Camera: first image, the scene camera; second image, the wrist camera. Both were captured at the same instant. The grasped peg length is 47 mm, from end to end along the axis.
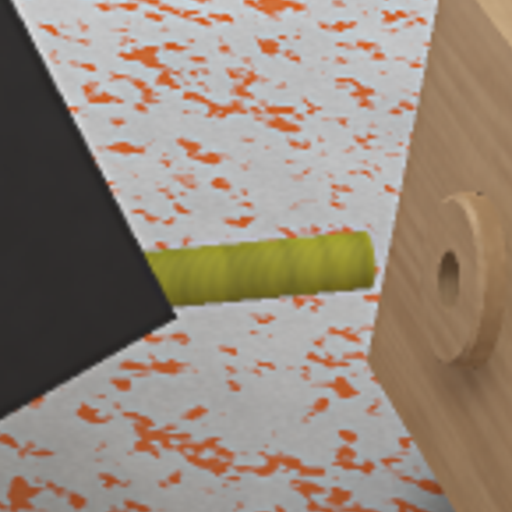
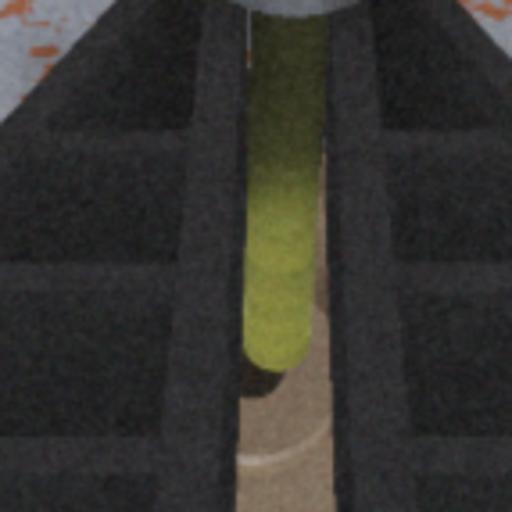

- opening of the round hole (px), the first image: [448, 280]
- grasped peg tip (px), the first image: [367, 260]
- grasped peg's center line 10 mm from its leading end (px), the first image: [234, 272]
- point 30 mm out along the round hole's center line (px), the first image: [50, 268]
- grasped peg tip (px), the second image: [276, 339]
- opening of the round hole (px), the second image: [251, 365]
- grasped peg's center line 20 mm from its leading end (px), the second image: [284, 151]
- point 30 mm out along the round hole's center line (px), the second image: [264, 144]
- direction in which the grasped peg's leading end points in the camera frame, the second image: [-0.02, 0.73, 0.69]
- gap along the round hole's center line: 6.0 mm
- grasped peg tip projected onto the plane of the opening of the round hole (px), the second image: [274, 377]
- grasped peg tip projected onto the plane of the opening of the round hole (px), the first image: [444, 262]
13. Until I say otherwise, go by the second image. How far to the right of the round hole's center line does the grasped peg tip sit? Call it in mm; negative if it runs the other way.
1.5
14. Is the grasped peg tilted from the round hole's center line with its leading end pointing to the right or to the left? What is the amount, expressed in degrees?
right, 1°
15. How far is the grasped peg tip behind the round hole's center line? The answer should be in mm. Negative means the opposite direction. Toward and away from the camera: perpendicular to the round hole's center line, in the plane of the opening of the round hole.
-0.7
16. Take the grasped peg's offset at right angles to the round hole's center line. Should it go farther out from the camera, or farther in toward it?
Farther out from the camera, 0.7 mm.
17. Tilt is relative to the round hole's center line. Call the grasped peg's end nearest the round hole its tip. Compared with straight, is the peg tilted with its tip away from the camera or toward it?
It's tilted with its tip toward the camera.
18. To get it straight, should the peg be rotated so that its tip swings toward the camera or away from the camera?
Away from the camera
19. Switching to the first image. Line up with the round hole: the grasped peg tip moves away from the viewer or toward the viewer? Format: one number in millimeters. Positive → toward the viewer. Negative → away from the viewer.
1.0
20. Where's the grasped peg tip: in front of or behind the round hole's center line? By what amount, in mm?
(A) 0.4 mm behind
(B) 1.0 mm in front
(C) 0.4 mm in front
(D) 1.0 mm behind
D
